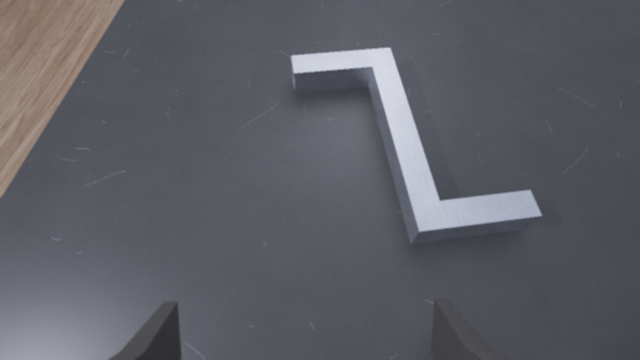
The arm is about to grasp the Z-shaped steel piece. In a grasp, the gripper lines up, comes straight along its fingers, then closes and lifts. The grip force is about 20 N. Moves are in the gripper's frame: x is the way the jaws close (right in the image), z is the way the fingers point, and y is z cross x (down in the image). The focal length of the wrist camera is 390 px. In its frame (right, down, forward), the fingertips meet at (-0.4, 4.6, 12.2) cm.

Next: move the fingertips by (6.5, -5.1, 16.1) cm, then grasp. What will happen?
It's held firmly, and lifts cleanly.

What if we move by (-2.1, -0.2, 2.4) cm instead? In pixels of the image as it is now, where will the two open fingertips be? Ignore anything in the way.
(143, 287) and (357, 285)

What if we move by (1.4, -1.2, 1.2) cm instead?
(230, 277) and (463, 275)

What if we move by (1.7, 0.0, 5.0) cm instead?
(255, 264) and (434, 263)

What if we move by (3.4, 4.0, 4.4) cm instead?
(294, 355) and (470, 353)
